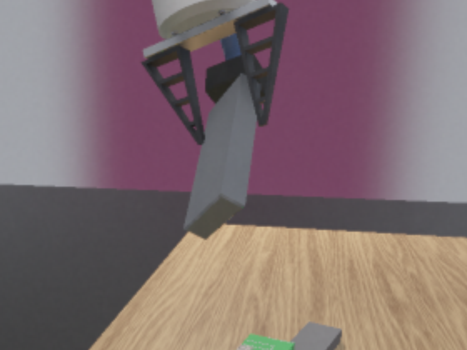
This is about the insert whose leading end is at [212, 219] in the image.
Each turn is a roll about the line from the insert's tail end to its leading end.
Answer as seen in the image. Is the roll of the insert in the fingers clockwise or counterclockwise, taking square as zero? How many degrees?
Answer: counterclockwise, 31°

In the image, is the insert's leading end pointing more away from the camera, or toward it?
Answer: toward
